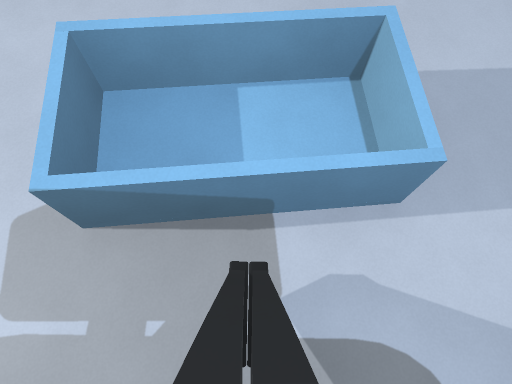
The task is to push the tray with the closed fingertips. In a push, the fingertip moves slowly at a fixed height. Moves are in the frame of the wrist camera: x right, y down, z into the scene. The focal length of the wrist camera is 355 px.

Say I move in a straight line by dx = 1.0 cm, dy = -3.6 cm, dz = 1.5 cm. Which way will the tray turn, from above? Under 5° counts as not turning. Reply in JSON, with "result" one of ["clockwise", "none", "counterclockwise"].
{"result": "counterclockwise"}

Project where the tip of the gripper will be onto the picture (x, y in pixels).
(281, 154)

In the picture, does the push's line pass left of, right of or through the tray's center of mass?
Right of it

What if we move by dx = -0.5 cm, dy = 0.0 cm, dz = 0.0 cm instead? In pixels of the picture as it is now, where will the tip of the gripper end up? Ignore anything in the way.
(228, 280)

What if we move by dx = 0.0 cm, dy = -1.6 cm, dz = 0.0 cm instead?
(249, 223)

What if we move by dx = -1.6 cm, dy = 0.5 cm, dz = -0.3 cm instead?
(189, 301)
